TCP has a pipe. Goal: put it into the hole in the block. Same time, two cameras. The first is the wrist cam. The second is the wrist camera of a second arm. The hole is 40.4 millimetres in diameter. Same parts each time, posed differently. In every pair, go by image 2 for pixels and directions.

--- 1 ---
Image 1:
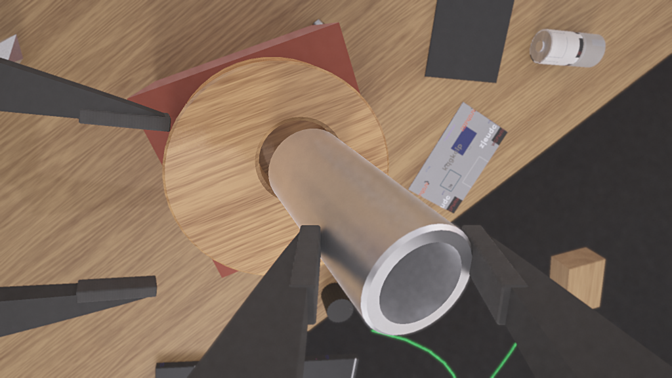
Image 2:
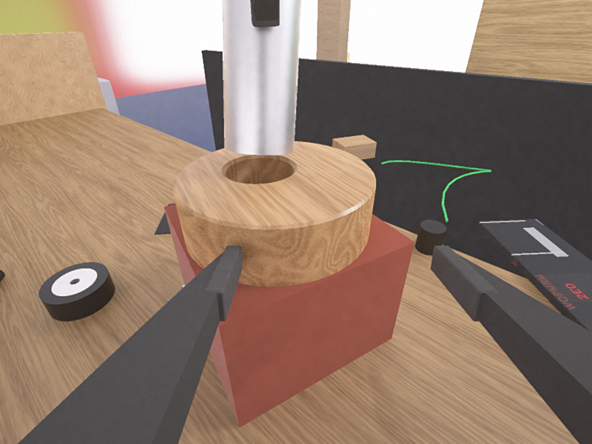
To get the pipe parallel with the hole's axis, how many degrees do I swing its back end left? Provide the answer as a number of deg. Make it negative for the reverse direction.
5
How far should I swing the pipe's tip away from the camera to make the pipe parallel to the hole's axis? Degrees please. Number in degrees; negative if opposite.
12

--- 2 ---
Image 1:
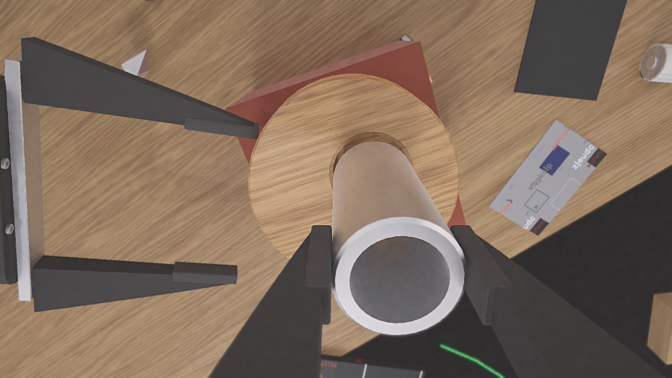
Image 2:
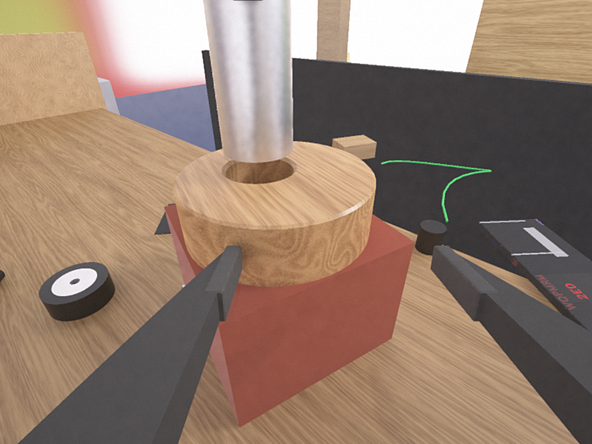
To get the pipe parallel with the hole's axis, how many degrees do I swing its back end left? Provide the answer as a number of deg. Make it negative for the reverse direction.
0
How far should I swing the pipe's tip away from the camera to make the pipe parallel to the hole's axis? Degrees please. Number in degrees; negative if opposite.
0

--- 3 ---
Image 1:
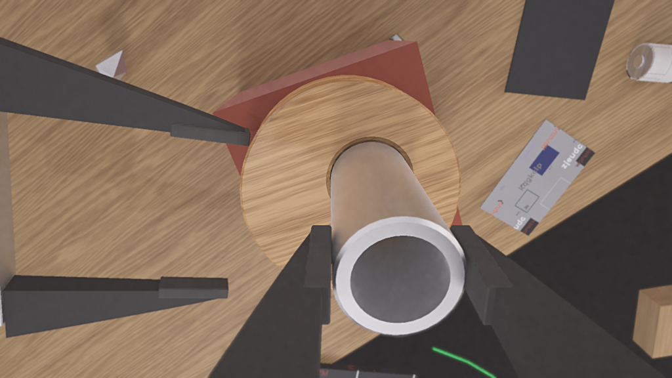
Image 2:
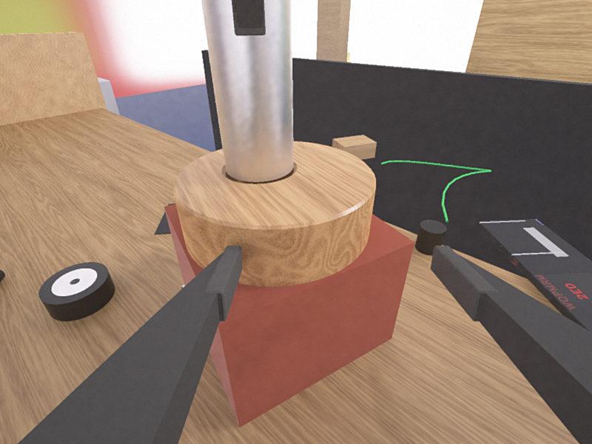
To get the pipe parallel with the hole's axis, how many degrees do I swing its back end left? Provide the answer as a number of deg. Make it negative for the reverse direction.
0
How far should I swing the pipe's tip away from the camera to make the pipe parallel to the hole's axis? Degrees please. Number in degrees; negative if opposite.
-3
